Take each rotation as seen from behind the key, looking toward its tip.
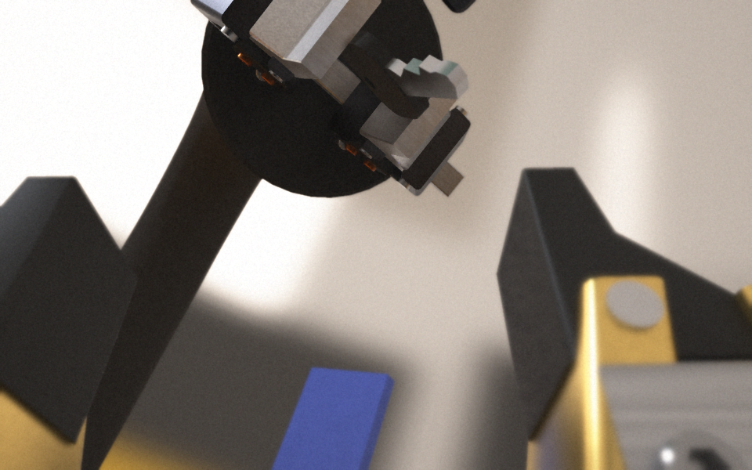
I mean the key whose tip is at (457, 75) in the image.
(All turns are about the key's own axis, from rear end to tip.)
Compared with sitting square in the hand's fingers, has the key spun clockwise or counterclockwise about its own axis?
Counterclockwise

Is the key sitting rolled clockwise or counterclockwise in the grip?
Counterclockwise
